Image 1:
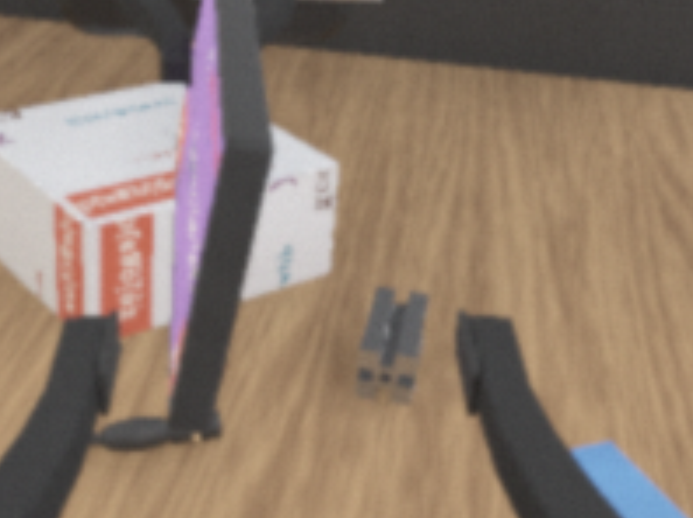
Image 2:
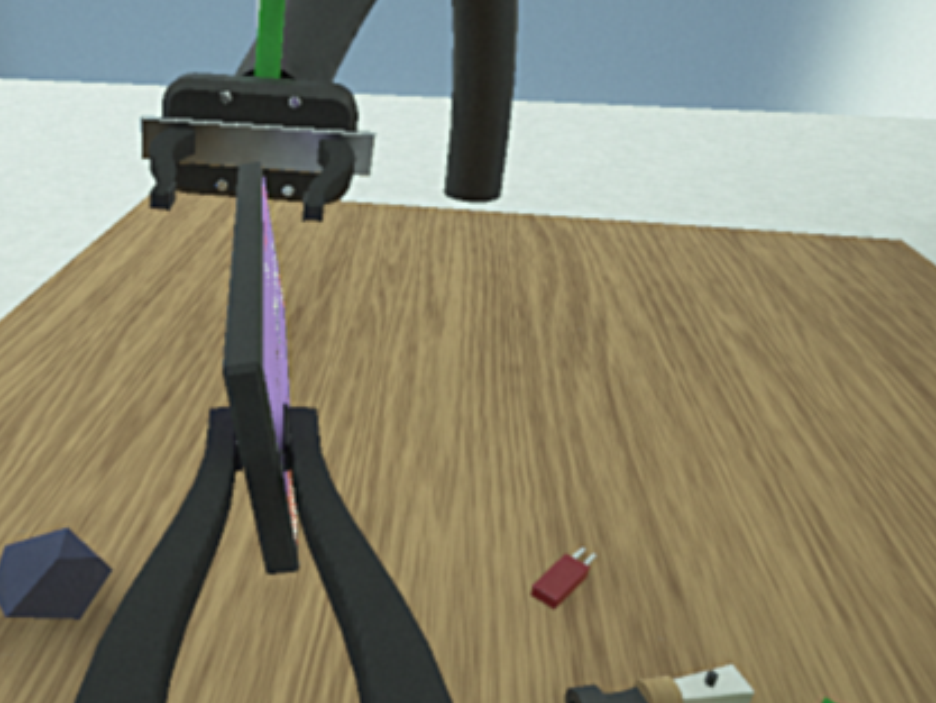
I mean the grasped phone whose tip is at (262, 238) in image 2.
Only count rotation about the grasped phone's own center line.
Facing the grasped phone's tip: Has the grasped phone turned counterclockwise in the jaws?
No
